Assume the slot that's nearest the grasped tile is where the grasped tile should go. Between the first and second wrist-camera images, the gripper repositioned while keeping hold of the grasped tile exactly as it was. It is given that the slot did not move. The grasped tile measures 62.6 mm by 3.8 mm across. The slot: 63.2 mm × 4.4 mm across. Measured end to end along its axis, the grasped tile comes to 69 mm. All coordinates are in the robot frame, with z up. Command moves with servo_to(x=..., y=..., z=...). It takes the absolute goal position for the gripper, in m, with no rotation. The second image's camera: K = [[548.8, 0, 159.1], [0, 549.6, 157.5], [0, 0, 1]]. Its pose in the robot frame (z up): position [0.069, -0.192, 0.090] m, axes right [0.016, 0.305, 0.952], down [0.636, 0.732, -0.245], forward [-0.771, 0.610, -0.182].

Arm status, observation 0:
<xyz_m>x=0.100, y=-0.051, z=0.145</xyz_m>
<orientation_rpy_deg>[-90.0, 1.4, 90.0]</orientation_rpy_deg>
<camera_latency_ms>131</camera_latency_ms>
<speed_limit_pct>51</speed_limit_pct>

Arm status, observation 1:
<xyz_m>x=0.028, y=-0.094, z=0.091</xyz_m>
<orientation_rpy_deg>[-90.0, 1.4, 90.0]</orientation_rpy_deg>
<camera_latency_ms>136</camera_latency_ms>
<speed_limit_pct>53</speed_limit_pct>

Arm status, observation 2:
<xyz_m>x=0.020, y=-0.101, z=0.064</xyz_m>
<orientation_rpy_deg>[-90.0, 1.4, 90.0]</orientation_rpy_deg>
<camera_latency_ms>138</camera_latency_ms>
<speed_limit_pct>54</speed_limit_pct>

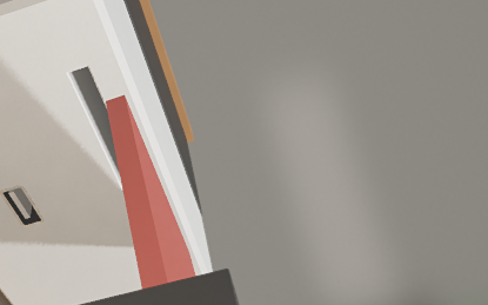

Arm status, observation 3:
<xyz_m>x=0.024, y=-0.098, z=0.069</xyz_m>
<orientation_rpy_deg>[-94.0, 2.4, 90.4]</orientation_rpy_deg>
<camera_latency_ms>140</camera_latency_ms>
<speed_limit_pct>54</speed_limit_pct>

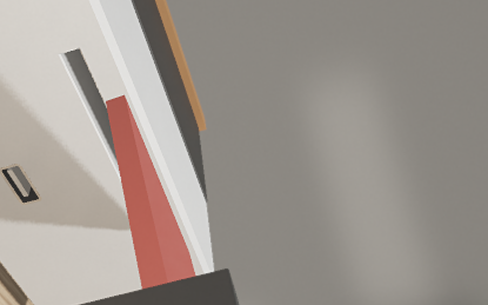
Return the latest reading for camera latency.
140 ms

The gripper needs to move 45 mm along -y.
servo_to(x=0.024, y=-0.143, z=0.069)
